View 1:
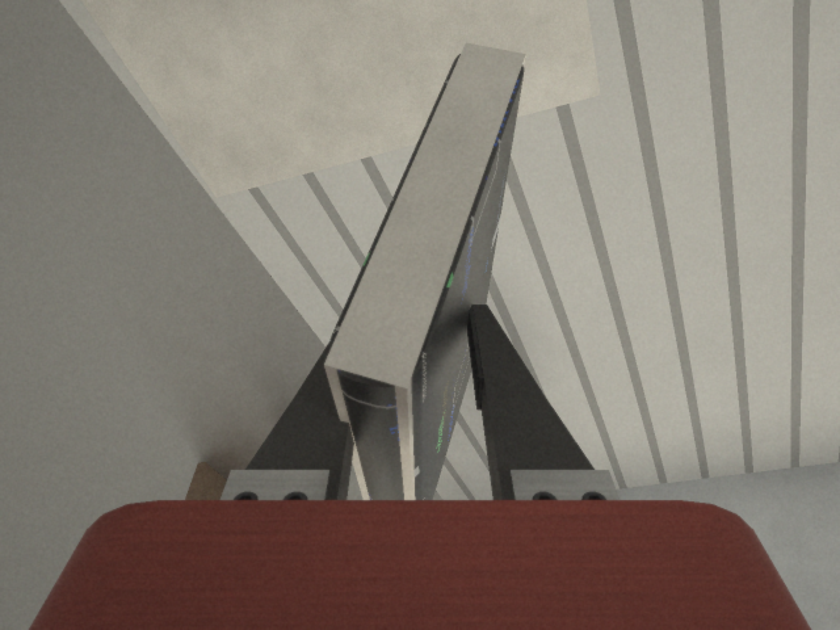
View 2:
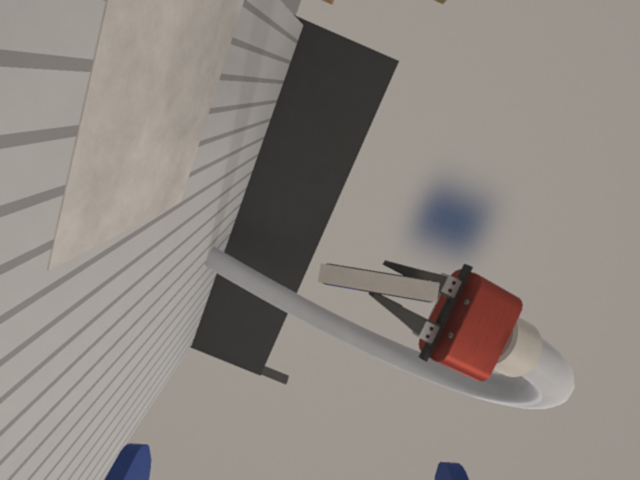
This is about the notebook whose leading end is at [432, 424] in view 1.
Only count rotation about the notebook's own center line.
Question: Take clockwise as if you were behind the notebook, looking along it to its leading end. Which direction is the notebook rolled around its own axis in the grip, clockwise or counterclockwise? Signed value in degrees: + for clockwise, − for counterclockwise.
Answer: 17
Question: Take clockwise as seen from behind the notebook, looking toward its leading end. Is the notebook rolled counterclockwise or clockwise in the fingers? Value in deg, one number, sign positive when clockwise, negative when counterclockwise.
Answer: 17
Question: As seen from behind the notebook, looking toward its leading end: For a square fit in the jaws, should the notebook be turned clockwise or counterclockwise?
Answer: counterclockwise
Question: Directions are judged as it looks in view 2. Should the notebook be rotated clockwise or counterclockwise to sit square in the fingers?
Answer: clockwise
